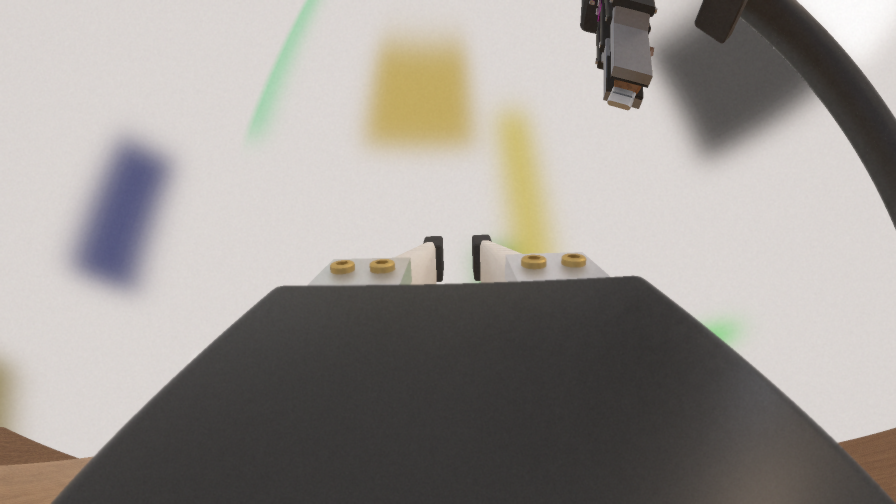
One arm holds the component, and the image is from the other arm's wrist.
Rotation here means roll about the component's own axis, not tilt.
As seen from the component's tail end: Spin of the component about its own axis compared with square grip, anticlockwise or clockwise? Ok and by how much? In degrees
clockwise, 11°
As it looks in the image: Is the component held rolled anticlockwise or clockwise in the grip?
anticlockwise
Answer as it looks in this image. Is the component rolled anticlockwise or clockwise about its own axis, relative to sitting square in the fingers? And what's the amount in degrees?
anticlockwise, 11°
